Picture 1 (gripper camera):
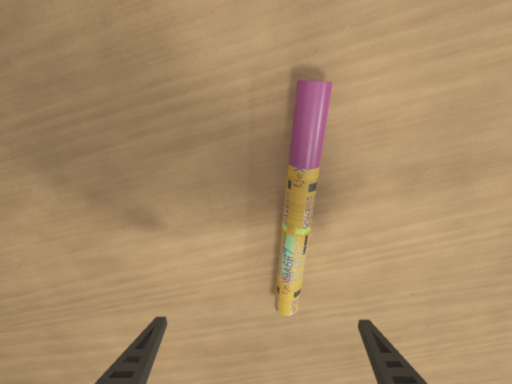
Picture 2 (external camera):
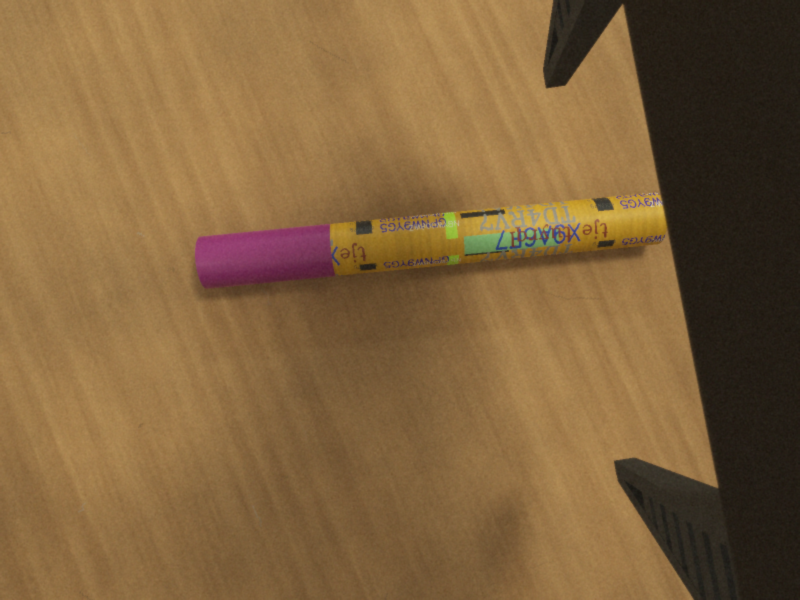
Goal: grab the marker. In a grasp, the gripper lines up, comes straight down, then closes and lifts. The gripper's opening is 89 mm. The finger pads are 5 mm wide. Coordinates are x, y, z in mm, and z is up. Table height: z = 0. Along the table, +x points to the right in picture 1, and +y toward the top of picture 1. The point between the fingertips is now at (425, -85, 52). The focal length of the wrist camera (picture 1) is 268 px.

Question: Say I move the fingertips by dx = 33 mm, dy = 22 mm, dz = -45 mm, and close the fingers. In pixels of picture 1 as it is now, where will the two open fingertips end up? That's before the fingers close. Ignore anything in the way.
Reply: (243, 229) and (396, 230)

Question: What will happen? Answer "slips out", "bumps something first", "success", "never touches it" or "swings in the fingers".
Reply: success
